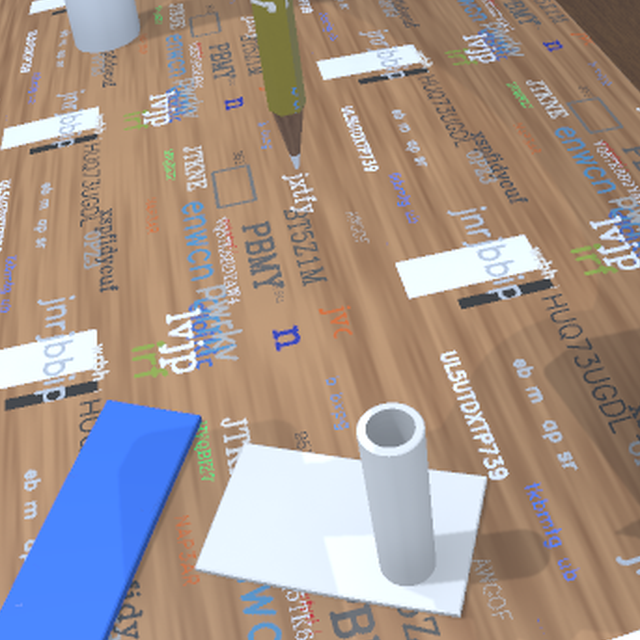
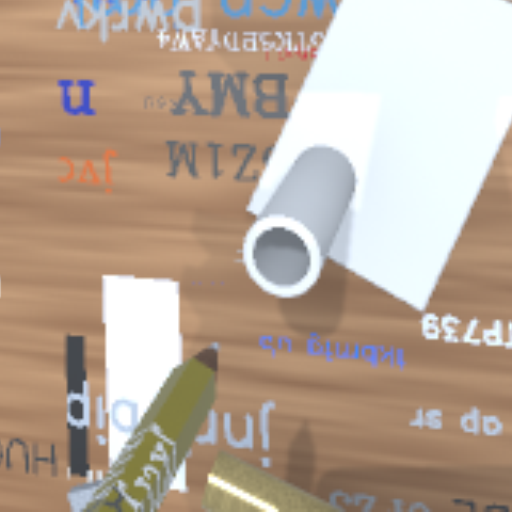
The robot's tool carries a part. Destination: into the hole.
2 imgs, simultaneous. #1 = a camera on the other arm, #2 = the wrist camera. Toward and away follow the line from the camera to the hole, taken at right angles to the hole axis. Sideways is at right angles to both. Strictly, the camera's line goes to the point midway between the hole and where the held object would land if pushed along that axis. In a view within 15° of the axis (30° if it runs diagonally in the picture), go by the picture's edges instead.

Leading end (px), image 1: [297, 167]
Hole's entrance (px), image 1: [390, 427]
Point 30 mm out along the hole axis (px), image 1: [380, 345]
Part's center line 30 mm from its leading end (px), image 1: [276, 29]
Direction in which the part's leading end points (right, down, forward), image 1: [0.04, 0.75, 0.66]
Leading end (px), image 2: [216, 345]
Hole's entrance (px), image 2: [281, 256]
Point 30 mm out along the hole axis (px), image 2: [254, 306]
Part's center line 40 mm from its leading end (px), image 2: [144, 470]
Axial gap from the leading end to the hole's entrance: 79.1 mm
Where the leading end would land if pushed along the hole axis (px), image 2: [297, 203]
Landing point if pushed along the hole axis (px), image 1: [341, 426]
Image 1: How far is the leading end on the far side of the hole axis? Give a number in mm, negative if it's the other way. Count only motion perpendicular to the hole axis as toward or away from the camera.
2.9
